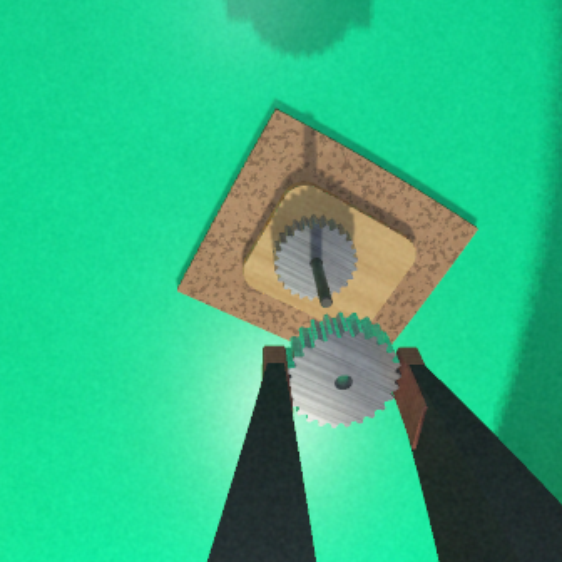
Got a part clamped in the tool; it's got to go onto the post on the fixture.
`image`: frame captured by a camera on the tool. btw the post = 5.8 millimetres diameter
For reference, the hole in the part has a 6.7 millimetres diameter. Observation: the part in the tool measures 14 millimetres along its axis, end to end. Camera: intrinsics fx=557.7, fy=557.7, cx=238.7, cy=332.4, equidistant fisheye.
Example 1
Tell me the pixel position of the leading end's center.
[338, 361]
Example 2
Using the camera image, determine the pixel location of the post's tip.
[326, 303]
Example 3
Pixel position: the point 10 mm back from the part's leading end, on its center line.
[342, 376]
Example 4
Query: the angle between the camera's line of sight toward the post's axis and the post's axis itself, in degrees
31
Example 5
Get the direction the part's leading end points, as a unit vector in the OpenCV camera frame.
[0.00, -0.51, 0.86]
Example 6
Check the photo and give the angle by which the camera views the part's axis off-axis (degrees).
35
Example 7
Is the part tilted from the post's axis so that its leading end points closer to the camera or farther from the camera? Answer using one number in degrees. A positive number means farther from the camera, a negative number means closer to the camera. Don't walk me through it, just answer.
2
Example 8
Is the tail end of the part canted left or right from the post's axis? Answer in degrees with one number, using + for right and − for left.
1
